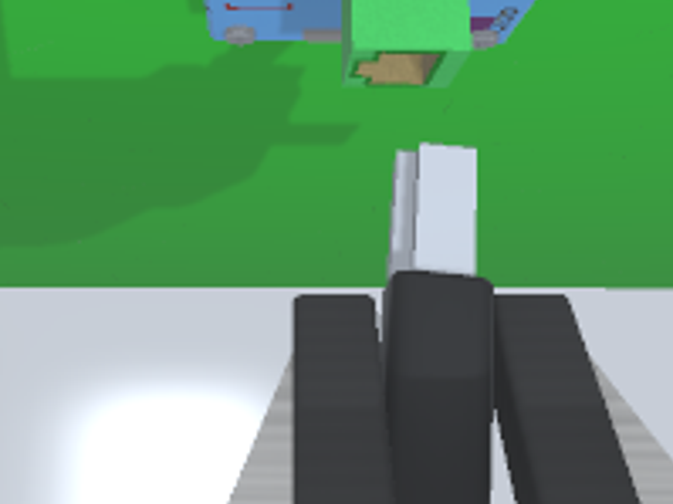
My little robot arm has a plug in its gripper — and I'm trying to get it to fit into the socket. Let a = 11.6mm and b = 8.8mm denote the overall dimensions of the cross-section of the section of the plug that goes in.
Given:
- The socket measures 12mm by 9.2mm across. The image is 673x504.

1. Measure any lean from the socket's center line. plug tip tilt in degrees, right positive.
5
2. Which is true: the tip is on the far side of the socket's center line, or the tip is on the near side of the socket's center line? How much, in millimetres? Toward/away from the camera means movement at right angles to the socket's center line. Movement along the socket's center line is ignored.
0.4 mm to the near side
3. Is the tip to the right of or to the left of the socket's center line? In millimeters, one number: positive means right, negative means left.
4.2
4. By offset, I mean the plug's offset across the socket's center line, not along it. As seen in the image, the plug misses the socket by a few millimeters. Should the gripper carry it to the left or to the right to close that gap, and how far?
To the left, 4.2 mm
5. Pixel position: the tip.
(441, 160)
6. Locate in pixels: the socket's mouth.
(403, 69)
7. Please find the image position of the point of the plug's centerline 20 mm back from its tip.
(434, 329)
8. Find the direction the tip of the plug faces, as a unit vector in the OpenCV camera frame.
[0.10, -0.90, 0.42]
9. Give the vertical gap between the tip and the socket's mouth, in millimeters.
12.0
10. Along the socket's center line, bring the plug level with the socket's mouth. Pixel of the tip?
(436, 66)
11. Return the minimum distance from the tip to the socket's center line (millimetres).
4.2
